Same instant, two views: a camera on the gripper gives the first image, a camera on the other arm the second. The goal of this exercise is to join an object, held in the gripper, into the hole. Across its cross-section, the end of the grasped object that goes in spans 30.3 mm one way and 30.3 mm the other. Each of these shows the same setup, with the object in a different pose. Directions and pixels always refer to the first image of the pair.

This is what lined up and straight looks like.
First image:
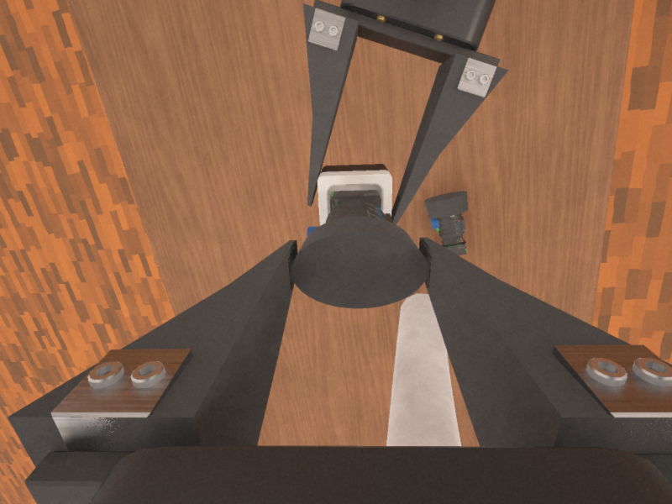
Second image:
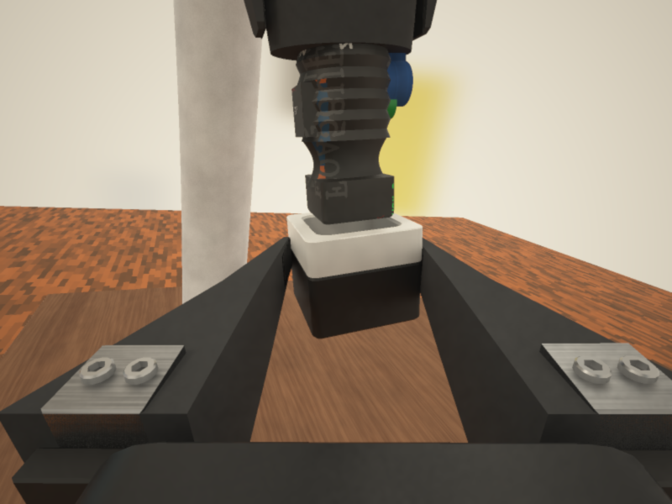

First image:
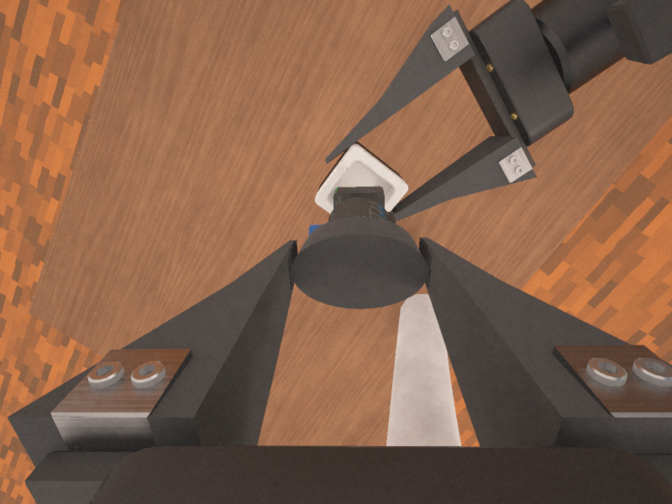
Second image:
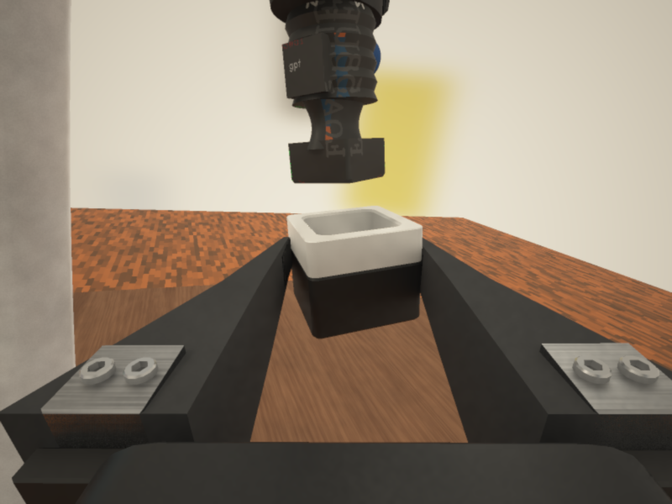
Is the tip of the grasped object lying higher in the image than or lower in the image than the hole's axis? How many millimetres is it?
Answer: 5 mm lower
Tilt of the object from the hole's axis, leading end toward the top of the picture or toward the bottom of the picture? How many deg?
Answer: 2 deg up

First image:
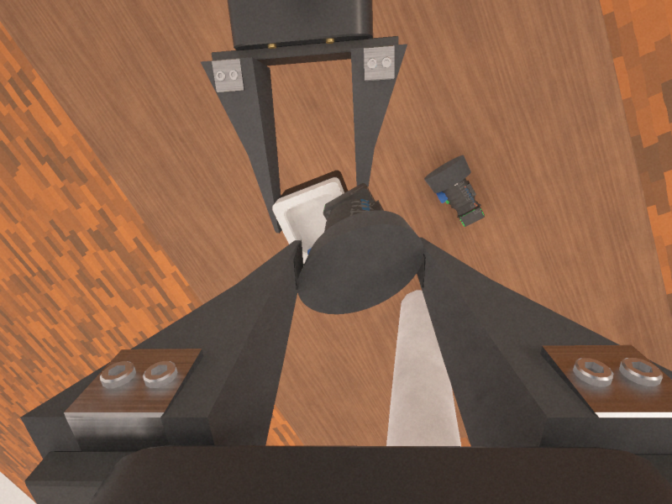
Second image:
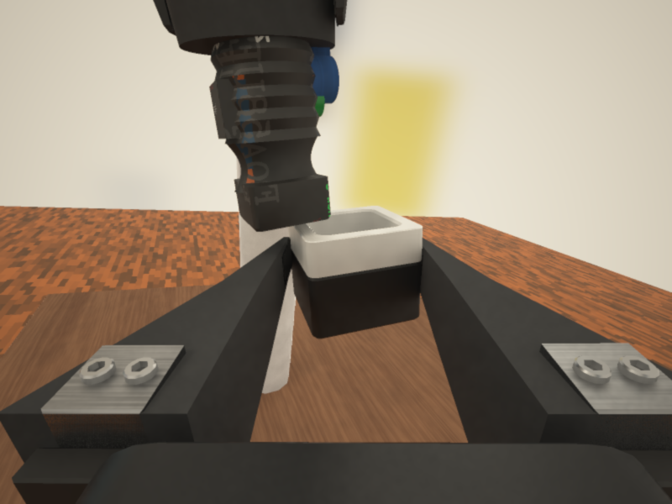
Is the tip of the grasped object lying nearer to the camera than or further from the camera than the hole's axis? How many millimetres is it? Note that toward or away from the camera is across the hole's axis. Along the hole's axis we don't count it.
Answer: 15 mm nearer
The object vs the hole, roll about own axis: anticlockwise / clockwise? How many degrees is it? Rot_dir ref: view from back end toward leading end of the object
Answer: 9 deg anticlockwise
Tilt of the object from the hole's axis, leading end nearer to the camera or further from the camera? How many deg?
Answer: 1 deg further

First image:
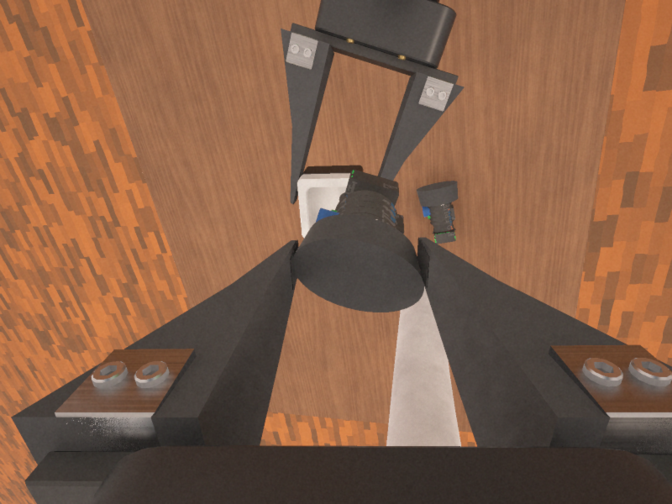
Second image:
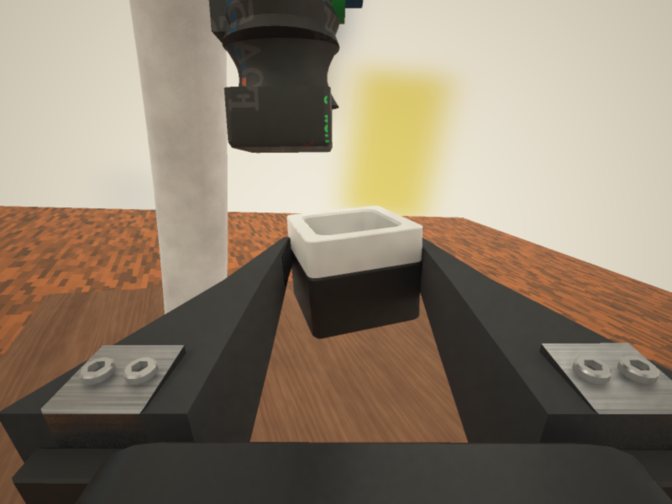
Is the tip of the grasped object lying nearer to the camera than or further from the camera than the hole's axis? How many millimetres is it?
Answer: 24 mm nearer
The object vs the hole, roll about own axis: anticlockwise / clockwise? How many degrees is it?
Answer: 17 deg clockwise
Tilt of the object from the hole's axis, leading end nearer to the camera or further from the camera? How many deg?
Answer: 6 deg nearer

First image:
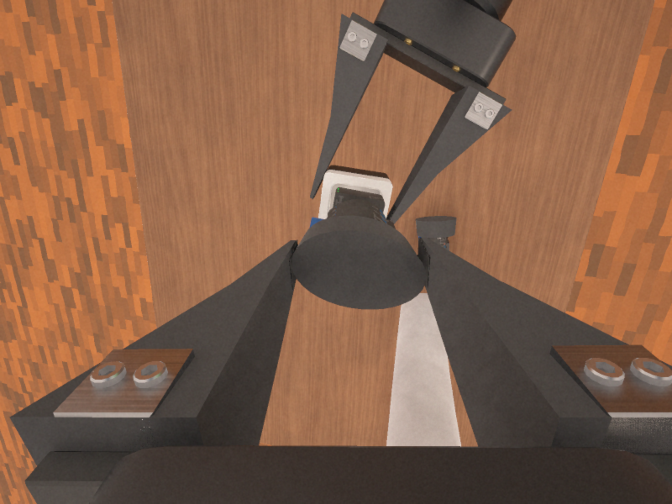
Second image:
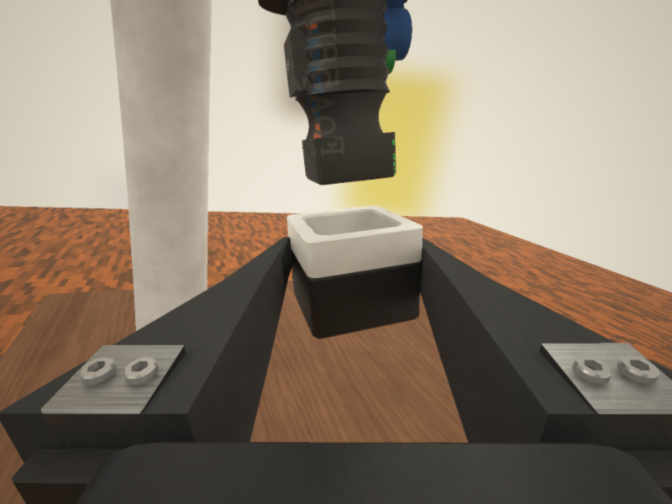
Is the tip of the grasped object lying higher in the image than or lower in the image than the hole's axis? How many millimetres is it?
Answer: 4 mm higher
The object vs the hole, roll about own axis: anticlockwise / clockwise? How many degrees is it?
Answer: 2 deg clockwise
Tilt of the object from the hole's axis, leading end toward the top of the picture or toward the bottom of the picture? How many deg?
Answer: 2 deg up
